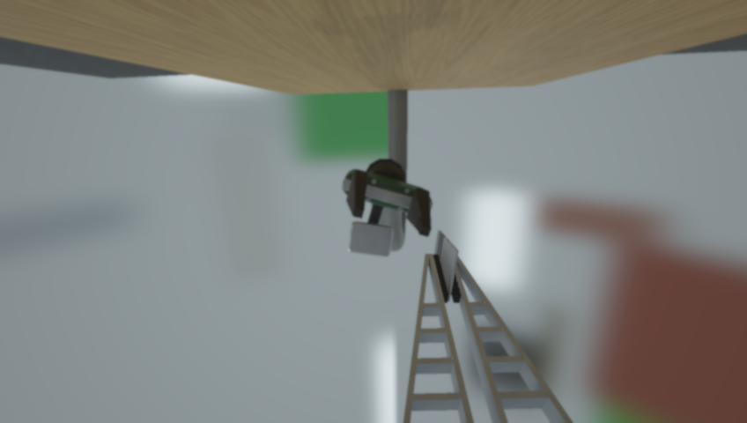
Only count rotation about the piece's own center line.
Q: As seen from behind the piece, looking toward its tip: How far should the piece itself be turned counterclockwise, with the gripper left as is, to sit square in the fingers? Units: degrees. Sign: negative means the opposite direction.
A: 8.7
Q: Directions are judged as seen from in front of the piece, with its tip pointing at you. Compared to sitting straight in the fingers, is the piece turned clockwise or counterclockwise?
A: counterclockwise
